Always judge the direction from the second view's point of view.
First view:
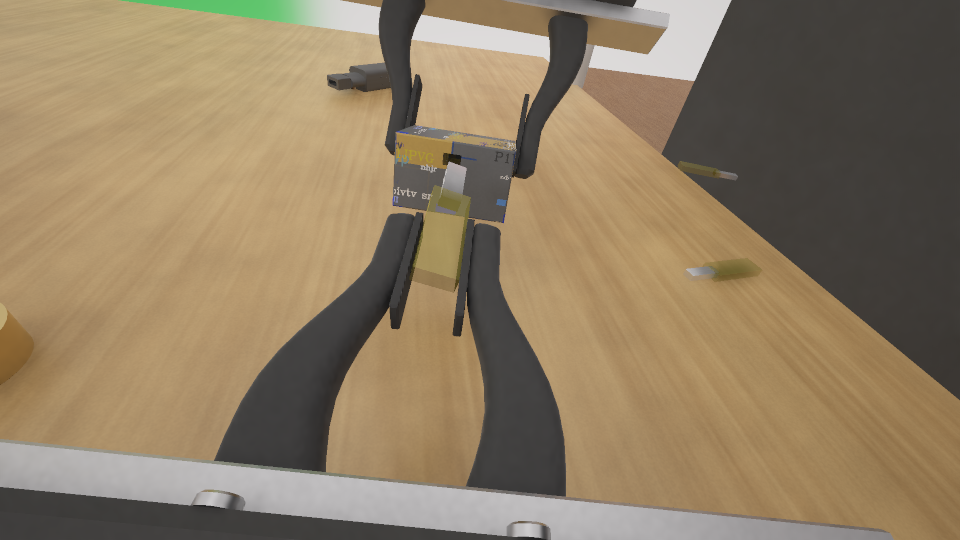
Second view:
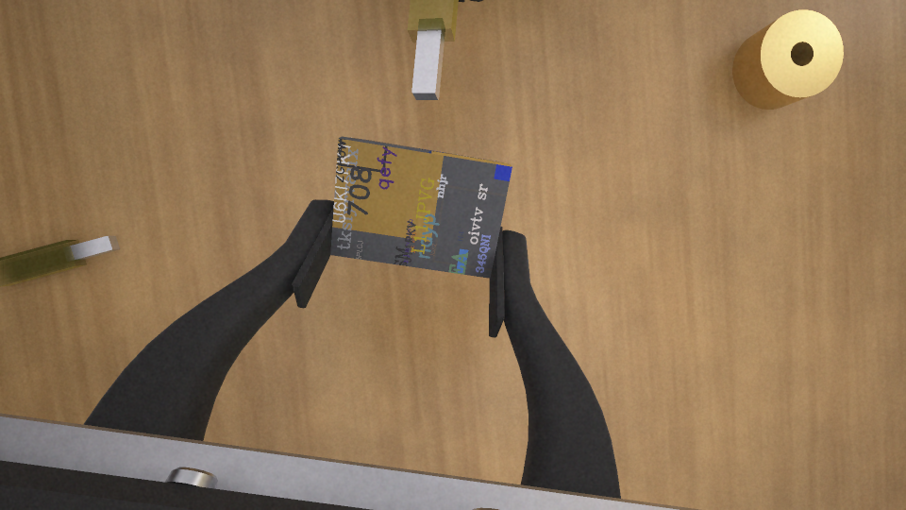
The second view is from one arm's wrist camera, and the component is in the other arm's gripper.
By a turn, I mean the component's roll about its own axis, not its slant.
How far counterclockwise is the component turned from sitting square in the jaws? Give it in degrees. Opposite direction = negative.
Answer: 14
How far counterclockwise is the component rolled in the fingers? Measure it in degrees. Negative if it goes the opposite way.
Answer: 14
